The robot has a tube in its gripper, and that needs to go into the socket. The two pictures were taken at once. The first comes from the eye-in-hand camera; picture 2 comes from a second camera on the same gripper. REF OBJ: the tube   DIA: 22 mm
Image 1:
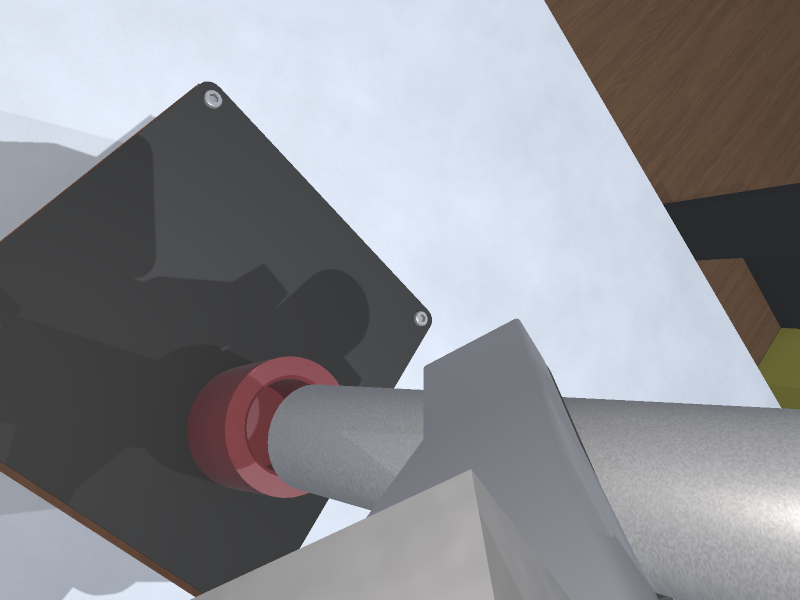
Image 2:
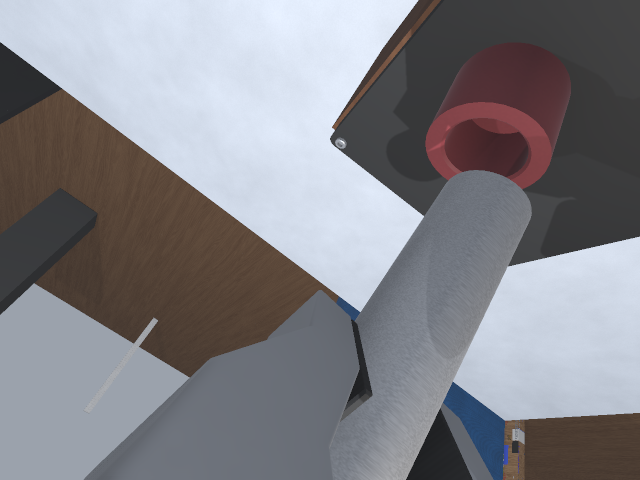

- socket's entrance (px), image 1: (292, 425)
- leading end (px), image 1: (313, 436)
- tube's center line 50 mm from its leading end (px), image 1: (506, 468)
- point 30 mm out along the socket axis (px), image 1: (359, 423)
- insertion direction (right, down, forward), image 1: [-0.61, 0.18, 0.77]
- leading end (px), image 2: (484, 205)
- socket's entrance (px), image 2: (483, 153)
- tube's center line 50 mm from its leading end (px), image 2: (389, 370)
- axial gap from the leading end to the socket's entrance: 20.3 mm
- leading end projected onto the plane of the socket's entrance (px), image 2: (505, 150)
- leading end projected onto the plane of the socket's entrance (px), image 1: (271, 436)
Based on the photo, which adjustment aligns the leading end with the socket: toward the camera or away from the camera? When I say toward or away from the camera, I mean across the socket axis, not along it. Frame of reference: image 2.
away
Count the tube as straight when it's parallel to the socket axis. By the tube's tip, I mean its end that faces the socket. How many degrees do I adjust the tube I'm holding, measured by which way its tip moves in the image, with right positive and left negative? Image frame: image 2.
-6°
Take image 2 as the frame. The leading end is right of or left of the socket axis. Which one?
right
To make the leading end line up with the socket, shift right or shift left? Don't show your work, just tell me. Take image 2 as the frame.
left
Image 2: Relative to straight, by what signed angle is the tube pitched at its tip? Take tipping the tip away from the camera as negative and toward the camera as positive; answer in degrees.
-5°
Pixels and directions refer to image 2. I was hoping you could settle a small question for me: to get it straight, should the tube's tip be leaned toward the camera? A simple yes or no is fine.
Yes
